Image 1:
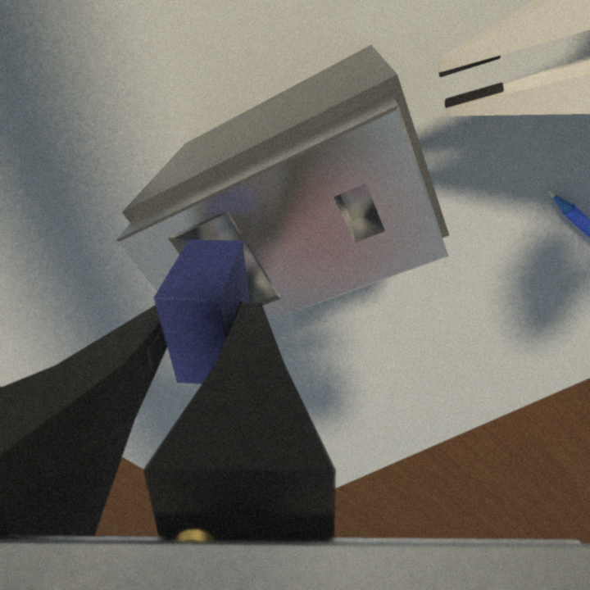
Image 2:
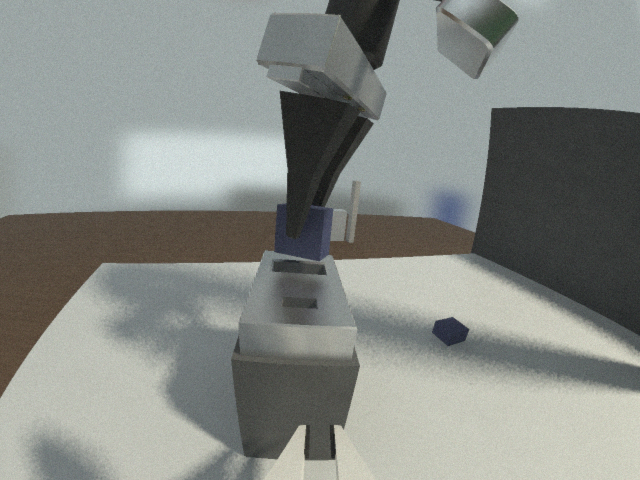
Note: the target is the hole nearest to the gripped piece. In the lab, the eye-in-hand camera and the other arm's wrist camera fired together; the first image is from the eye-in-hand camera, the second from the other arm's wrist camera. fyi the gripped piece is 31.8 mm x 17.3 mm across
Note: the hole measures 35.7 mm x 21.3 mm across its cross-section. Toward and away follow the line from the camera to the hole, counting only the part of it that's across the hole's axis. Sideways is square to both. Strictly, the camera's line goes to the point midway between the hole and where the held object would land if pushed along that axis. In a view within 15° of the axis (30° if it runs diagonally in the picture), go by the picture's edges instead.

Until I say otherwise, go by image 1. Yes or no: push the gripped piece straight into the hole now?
No. Twist the gripped piece 25 deg anticlockwise, as seen from its back end. Then guide it straight in.
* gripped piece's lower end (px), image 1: (222, 281)
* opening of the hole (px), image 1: (226, 269)
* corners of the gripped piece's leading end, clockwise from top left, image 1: (188, 239), (242, 240), (251, 319), (204, 317)
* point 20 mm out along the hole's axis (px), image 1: (215, 302)
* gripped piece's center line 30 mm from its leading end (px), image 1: (197, 341)
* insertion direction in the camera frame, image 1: [0.06, -0.57, 0.82]
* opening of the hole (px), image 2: (299, 266)
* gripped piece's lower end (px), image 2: (301, 253)
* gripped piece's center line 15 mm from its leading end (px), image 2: (303, 231)
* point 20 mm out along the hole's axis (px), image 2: (301, 237)
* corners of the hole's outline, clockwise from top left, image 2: (274, 259), (324, 262), (327, 274), (271, 270)
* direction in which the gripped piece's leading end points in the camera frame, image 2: [-0.09, 0.97, 0.23]
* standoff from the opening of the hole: 0.94 cm
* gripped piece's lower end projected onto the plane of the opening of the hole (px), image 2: (300, 267)
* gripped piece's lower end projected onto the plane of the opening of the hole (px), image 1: (227, 267)
